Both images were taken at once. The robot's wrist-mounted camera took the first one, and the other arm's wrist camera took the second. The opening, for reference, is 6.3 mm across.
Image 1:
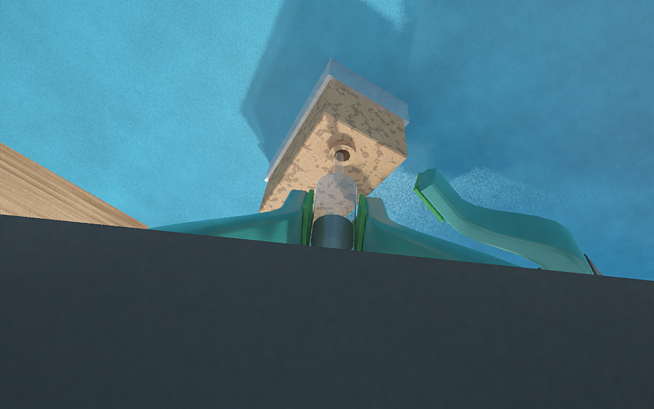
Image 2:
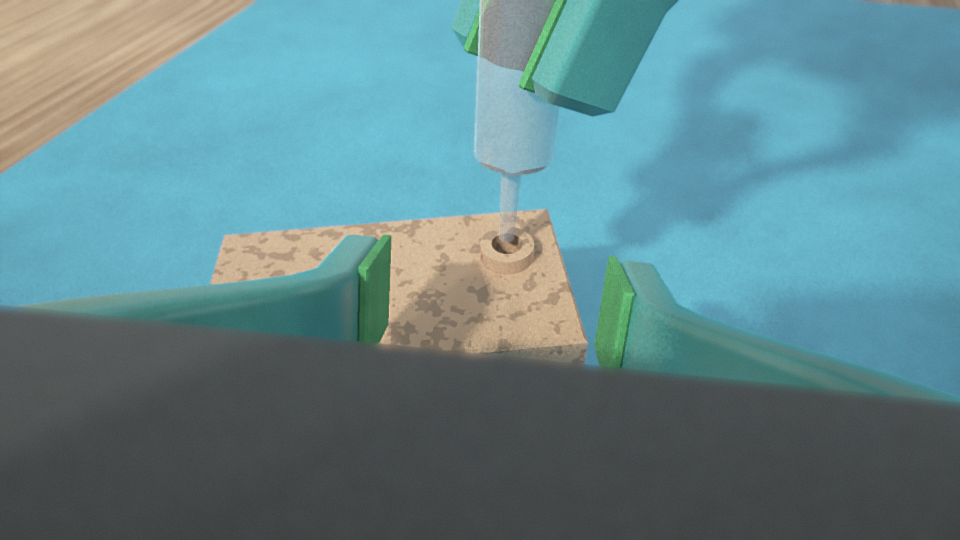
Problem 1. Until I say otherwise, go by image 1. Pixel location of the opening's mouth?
(342, 155)
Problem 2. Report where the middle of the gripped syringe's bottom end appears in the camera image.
(339, 155)
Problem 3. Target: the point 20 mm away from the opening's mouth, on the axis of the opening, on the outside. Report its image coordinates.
(338, 191)
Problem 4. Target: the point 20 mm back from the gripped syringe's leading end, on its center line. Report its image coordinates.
(336, 189)
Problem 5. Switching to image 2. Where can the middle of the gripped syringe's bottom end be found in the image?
(506, 237)
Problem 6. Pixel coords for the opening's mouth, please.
(507, 243)
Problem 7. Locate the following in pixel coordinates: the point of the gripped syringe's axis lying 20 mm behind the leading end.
(513, 151)
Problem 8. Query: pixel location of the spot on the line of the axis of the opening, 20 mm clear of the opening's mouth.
(508, 159)
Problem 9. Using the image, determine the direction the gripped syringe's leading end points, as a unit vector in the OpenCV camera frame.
[-0.04, 0.74, 0.67]
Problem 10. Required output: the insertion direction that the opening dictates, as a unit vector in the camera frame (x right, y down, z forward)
[0.02, 0.73, 0.69]
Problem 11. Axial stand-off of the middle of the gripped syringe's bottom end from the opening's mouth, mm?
0.6 mm
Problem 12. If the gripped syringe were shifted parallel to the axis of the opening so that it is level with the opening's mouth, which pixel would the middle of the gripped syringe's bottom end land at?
(506, 239)
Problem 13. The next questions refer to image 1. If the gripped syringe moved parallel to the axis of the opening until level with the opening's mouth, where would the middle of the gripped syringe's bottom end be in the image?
(339, 154)
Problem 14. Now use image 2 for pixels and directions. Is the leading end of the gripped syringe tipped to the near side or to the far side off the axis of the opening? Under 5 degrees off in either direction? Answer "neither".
neither
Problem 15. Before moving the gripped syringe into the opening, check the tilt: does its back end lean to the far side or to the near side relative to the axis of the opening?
Far side
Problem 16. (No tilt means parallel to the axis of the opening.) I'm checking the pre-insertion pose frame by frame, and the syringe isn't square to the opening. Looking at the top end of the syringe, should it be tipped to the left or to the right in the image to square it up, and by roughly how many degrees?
To the left, about 3°
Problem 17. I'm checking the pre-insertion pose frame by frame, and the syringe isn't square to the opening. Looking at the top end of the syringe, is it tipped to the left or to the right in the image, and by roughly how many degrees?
To the right, about 3°
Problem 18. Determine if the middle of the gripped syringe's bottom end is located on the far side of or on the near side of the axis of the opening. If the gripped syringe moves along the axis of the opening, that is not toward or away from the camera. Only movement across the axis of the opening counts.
Far side
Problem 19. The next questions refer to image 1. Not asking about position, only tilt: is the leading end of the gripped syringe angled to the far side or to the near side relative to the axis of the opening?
Far side
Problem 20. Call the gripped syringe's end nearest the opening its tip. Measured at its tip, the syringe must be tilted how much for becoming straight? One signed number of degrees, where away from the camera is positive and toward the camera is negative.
-4°
